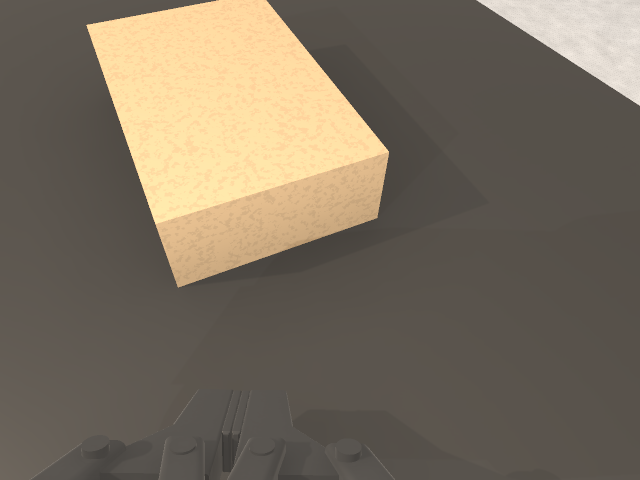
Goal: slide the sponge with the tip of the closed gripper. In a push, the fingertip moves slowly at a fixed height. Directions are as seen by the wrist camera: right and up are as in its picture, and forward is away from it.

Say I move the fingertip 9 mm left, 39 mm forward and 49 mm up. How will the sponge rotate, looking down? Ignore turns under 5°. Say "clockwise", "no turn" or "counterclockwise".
no turn

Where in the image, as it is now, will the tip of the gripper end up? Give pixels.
(232, 201)

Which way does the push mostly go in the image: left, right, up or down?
up

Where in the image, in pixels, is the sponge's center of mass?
(225, 117)

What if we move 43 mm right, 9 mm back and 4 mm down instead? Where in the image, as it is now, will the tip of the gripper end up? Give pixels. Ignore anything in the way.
(447, 442)

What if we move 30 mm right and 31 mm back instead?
(396, 472)
